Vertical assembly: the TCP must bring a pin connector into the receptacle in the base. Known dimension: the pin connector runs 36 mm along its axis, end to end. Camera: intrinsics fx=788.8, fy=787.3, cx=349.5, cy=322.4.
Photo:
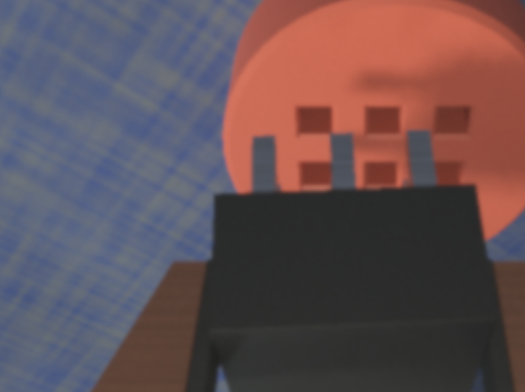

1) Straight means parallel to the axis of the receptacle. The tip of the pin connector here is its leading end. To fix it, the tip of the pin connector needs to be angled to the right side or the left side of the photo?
It needs to be angled to the right side.
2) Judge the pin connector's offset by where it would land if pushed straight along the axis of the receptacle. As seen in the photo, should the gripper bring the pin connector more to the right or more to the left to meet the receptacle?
It should bring it more to the right.
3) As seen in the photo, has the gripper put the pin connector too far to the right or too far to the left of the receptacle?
It has put it too far to the left.
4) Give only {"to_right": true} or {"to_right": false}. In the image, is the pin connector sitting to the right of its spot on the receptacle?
{"to_right": false}
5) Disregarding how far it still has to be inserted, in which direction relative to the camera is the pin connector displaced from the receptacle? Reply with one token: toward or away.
toward
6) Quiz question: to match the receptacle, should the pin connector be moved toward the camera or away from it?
Away from it
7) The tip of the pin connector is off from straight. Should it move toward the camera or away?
away
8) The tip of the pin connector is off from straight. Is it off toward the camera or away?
toward
